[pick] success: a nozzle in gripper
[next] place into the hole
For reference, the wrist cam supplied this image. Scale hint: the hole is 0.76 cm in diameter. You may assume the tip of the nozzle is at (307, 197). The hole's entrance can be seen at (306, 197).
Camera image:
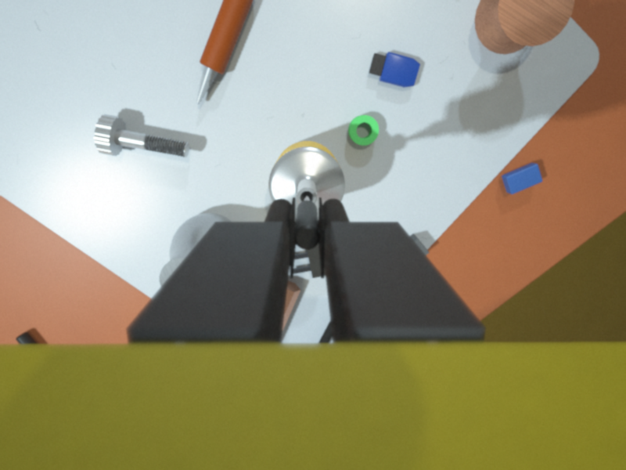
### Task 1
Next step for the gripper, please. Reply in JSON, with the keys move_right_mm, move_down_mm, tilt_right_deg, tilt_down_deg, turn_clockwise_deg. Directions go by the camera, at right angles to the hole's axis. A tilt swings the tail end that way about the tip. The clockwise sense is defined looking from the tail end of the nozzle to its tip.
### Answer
{"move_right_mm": -0.1, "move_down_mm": 0.1, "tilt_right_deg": 0, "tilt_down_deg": 0, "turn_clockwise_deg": 0}
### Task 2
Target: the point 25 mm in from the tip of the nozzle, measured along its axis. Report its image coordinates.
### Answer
(307, 207)
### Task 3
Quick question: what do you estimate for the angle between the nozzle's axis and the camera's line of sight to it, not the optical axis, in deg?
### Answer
11
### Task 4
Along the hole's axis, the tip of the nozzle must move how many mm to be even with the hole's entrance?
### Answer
Can't tell exactly from nearly end-on: probably 0 to 14 mm. A look from the side would help.
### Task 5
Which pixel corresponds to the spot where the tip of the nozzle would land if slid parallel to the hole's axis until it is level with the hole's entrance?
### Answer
(307, 197)
